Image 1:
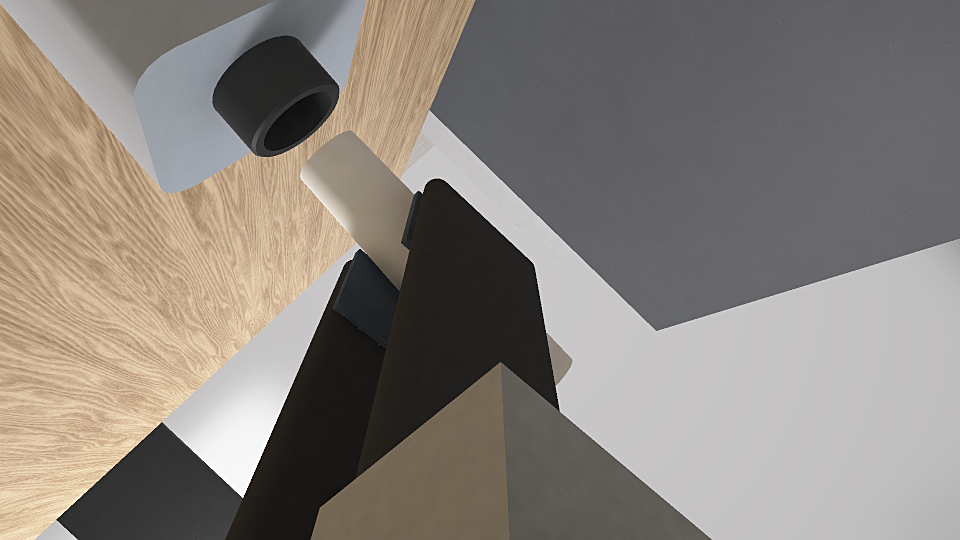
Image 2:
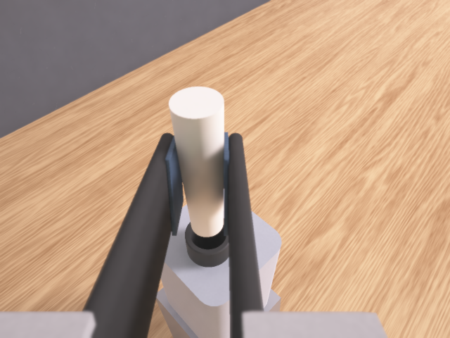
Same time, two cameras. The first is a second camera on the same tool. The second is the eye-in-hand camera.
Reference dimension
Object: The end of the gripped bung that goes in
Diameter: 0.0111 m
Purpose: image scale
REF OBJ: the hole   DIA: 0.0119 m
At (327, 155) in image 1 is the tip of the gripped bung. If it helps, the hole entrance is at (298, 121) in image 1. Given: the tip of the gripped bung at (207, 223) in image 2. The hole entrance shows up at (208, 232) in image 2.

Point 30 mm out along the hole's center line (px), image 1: (437, 280)
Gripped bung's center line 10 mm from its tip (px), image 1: (375, 207)
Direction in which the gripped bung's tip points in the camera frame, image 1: [-0.68, -0.73, -0.02]
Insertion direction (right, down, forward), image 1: [-0.66, -0.75, 0.02]
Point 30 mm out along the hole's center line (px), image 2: (204, 170)
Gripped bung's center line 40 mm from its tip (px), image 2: (197, 118)
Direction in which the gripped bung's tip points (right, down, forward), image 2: [0.01, 0.70, 0.72]
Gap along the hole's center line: 6.5 mm
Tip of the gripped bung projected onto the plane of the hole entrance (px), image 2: (208, 234)
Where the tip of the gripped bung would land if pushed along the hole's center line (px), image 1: (297, 121)
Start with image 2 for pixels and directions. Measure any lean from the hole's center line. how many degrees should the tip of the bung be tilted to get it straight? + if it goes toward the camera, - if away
-2°
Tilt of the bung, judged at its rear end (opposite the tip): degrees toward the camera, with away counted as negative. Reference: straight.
-2°
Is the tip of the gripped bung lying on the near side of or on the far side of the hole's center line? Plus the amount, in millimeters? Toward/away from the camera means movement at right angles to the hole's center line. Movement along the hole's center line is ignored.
Near side, 0.6 mm
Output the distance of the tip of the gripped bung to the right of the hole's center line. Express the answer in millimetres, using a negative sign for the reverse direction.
-0.2
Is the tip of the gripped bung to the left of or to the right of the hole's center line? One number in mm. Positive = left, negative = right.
0.2
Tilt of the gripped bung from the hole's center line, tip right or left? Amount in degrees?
Right, 1 degree
